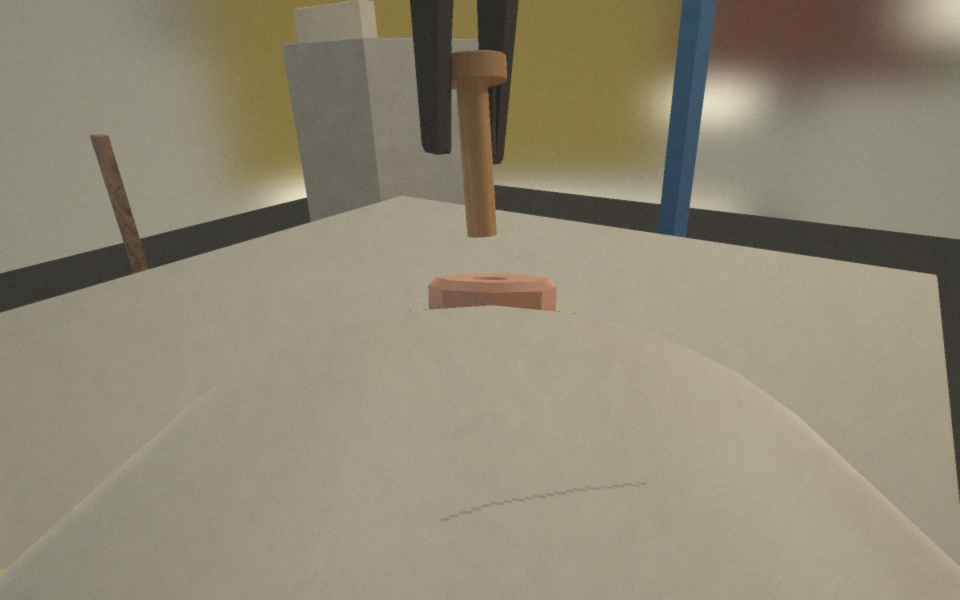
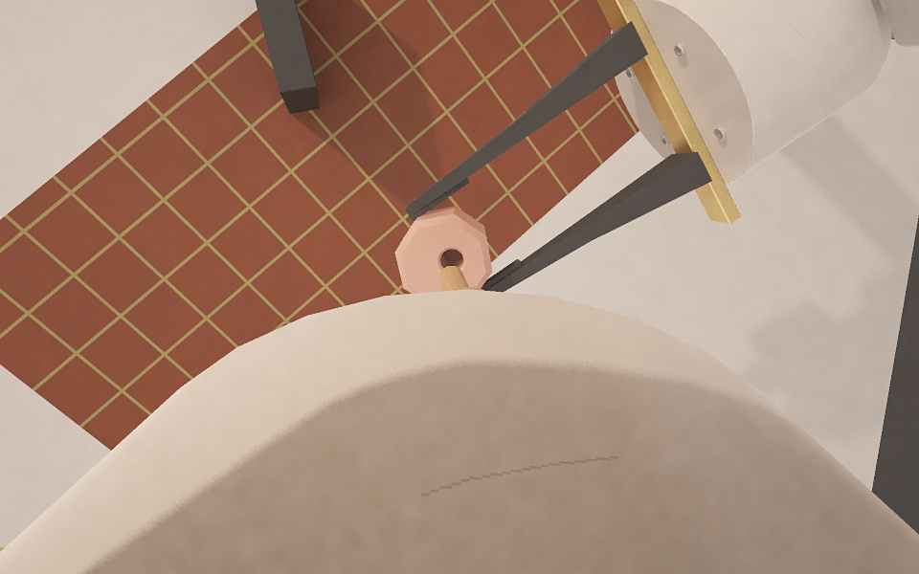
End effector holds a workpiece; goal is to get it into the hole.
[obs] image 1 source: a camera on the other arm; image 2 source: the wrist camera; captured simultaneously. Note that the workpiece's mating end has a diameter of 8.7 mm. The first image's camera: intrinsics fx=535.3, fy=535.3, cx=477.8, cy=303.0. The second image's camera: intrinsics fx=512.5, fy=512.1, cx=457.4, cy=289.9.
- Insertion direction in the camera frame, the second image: [0.02, -0.31, 0.95]
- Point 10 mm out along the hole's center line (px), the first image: [490, 244]
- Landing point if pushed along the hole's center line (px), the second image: [452, 268]
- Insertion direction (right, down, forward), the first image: [-0.01, 0.99, 0.13]
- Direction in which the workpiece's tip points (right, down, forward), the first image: [0.07, 0.97, 0.25]

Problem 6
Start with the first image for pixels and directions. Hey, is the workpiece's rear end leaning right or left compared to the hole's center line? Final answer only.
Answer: Left

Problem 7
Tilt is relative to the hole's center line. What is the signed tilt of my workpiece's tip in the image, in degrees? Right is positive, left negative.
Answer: 5°
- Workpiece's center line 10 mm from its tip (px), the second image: [454, 285]
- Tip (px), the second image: [451, 277]
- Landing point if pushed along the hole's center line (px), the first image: [481, 277]
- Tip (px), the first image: [482, 235]
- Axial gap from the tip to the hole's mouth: 12 mm
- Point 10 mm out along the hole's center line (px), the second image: [451, 268]

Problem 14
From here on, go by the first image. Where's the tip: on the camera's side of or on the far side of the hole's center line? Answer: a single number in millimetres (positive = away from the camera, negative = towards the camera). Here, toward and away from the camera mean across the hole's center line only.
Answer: 1

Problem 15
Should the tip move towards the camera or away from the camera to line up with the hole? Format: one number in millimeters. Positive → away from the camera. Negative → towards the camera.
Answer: -1

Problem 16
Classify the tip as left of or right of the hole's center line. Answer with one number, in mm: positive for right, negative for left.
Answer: -2

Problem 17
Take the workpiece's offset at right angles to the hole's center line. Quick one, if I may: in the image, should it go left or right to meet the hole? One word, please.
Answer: right
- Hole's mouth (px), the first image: [489, 278]

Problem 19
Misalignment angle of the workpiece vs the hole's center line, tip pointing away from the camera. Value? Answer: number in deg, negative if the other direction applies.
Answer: 7

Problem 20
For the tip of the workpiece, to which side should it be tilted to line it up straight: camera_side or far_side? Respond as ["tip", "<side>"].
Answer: ["tip", "camera_side"]
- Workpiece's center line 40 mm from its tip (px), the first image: [472, 91]
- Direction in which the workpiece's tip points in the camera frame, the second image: [-0.12, -0.31, 0.94]
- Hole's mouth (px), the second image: [451, 261]

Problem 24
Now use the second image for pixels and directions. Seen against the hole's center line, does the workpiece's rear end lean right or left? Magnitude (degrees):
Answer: Right, 8°
